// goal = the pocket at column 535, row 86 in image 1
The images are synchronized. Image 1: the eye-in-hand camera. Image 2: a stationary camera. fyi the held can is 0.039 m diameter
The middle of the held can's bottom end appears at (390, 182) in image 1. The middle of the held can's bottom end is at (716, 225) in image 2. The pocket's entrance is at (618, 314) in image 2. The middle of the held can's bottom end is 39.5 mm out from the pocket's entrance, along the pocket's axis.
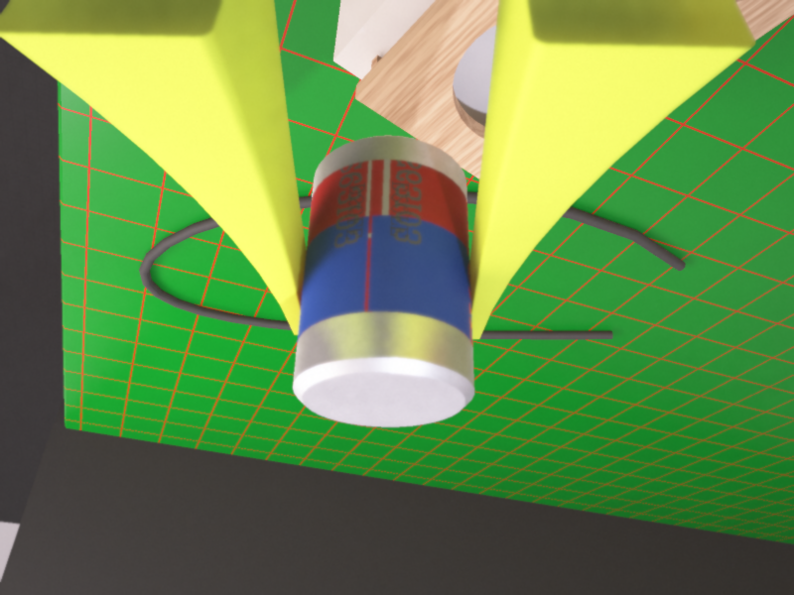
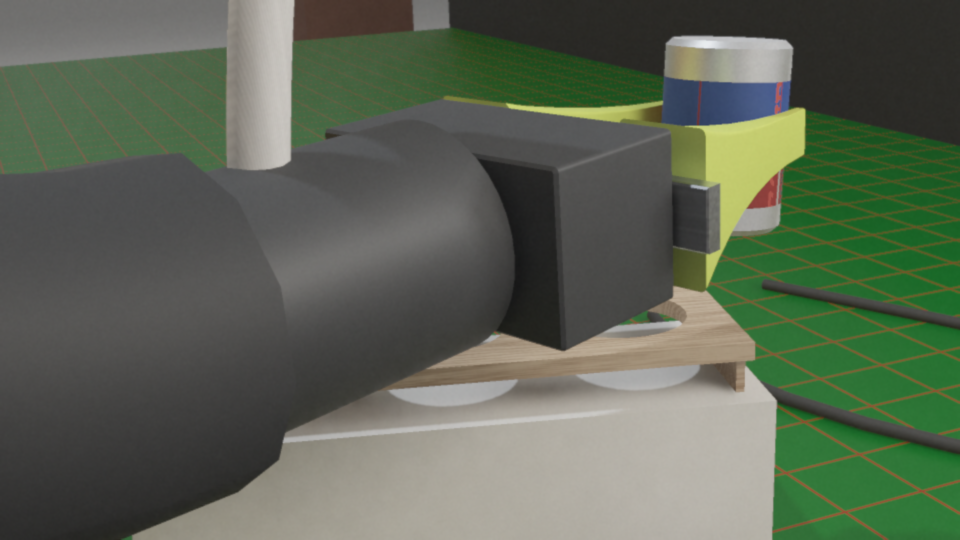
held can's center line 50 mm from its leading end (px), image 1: (384, 362)
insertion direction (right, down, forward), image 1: [0.02, -0.83, 0.55]
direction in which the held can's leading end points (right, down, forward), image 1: [0.02, -0.88, 0.47]
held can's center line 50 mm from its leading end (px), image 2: (727, 69)
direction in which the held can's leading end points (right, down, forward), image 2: [-0.02, 0.97, 0.23]
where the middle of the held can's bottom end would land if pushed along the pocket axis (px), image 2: (714, 339)
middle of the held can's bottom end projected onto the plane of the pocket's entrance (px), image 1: (395, 83)
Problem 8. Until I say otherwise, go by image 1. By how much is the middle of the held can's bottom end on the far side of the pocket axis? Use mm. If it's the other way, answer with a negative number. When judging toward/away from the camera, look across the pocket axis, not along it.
-5.2
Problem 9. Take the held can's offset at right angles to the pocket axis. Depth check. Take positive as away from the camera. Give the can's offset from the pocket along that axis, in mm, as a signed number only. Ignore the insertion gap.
-5.2
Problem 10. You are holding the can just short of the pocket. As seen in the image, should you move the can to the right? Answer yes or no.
Yes
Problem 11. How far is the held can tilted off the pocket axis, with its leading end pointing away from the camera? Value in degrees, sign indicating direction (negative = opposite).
-5
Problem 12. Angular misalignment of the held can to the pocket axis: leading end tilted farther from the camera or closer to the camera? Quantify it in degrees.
closer, 5°
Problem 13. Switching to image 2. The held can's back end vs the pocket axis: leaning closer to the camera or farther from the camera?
farther
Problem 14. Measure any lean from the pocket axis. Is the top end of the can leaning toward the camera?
No
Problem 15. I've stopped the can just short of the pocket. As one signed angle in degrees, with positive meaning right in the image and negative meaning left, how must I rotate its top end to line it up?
-3°
